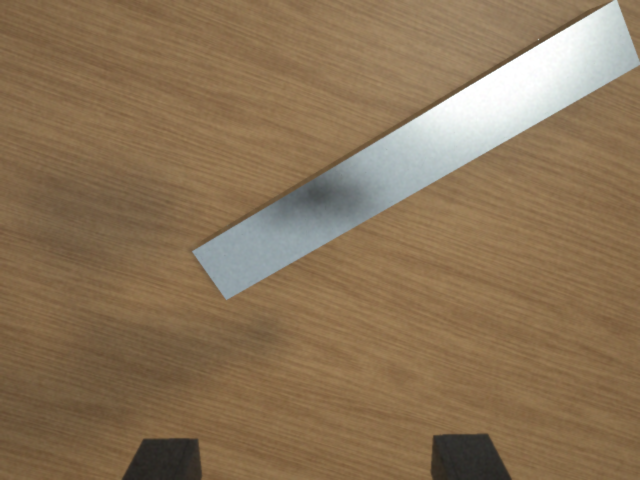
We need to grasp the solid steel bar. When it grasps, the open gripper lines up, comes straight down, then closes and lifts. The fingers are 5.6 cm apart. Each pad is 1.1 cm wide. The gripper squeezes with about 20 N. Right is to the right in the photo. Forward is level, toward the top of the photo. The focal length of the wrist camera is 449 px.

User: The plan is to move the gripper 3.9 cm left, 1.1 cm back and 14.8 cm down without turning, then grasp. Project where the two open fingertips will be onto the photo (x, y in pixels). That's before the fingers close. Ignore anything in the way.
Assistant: (199, 278) and (298, 276)

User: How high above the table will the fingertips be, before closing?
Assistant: 1.3 cm

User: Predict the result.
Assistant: It slips out as the fingers close.
